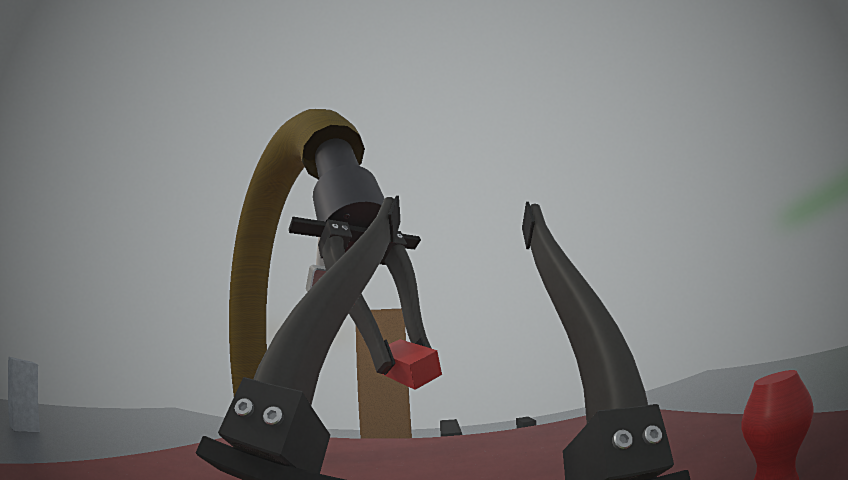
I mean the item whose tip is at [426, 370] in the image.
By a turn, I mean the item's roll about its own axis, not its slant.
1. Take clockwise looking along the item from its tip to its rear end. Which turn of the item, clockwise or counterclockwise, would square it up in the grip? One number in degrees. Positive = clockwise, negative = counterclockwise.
18
